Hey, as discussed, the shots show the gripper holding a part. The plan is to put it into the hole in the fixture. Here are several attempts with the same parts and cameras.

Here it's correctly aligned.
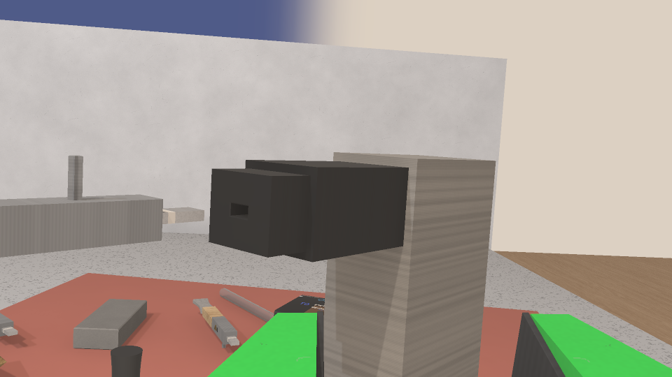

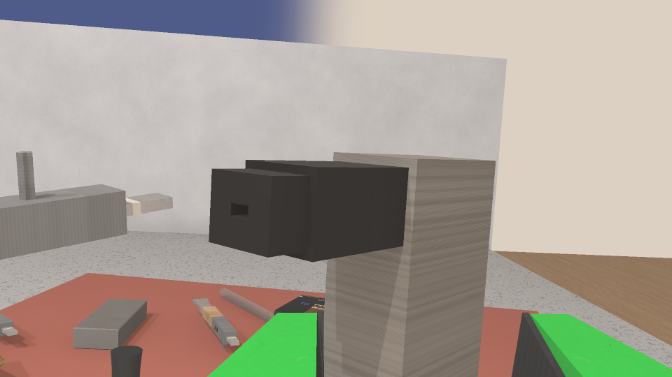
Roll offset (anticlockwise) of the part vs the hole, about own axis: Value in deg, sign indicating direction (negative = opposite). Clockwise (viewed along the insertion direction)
-3
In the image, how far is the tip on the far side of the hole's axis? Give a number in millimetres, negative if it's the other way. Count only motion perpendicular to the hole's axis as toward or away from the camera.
-0.9
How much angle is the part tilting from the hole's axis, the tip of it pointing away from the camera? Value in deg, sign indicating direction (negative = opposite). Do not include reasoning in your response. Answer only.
0
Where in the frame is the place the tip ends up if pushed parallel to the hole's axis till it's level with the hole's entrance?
(240, 196)
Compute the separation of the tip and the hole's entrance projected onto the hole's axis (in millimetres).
18.4 mm

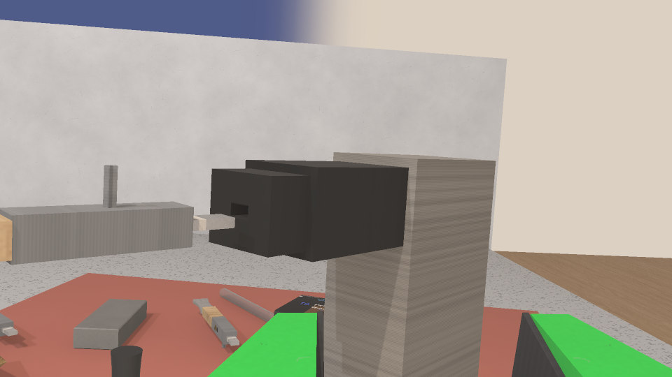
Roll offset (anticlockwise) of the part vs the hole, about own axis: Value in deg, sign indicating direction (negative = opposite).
-1
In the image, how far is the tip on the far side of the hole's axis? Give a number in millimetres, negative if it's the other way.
-2.2
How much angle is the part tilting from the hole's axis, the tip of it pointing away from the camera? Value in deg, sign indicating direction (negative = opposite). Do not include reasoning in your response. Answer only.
-5
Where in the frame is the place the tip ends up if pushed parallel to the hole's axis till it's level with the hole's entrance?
(245, 219)
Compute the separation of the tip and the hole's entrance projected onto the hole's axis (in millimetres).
4.7 mm

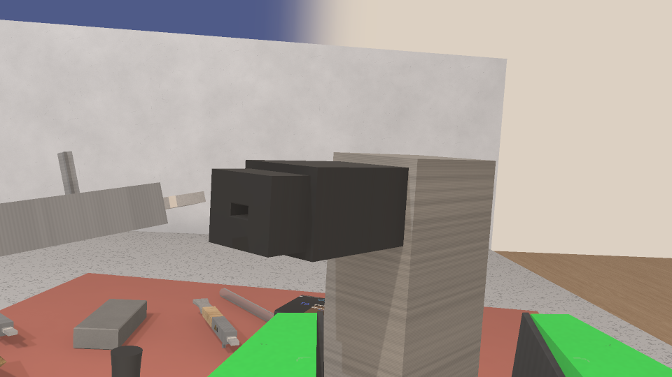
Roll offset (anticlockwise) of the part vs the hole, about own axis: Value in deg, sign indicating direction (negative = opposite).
14
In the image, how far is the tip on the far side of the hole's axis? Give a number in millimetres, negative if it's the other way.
-0.4
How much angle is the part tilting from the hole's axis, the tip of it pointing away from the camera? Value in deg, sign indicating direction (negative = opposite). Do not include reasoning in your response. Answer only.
1
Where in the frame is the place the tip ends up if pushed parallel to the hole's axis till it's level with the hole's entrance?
(239, 196)
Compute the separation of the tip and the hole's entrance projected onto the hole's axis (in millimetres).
10.7 mm

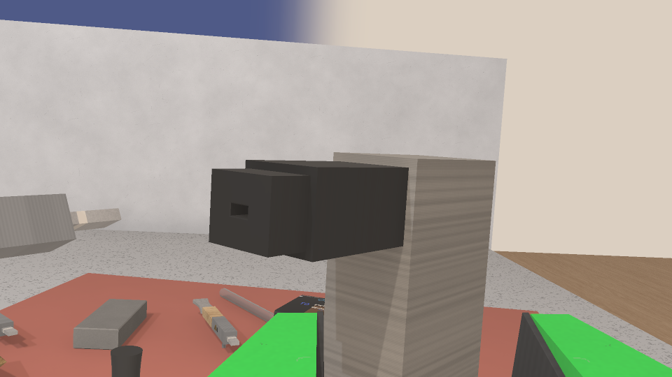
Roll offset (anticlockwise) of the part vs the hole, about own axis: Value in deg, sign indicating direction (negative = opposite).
24
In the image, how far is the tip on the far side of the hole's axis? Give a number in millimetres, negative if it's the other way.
1.4
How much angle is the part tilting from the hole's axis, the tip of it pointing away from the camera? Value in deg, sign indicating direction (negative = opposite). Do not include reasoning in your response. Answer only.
8
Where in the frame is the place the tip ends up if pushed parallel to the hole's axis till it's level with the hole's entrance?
(234, 209)
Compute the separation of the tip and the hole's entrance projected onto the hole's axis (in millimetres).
28.0 mm

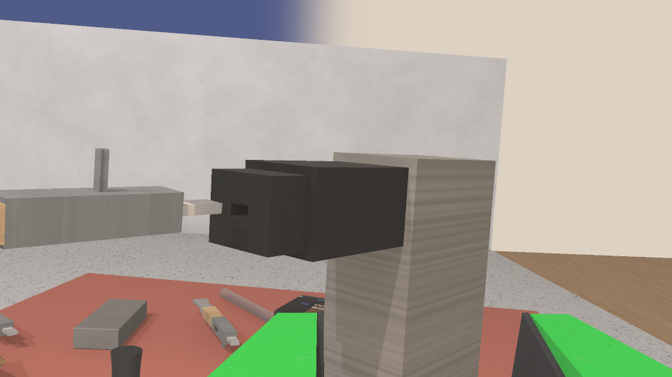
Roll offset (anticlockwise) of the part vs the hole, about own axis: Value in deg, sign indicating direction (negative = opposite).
-3
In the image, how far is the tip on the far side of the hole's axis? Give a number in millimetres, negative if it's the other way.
-0.3
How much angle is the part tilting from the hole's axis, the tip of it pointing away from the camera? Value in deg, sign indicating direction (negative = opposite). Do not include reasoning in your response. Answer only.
0
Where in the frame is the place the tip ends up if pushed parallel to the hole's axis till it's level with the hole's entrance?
(238, 204)
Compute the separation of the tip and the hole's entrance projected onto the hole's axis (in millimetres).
6.4 mm

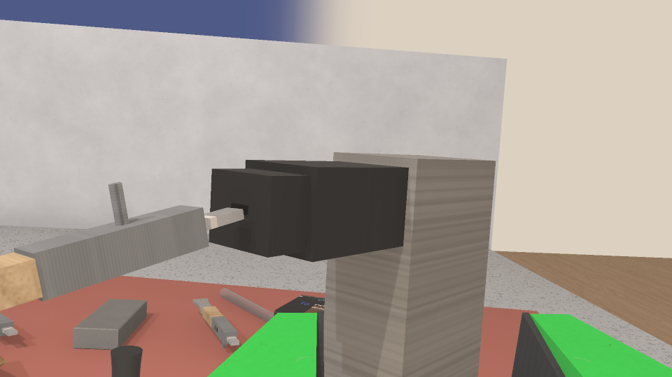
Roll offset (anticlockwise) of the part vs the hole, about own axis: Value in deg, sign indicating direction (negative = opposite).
4
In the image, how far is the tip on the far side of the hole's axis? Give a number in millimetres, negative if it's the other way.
-2.7
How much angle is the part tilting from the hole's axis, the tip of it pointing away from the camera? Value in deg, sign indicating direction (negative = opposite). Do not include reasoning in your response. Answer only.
-3
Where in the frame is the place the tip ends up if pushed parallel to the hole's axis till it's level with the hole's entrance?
(246, 212)
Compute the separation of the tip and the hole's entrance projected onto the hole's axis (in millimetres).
2.9 mm
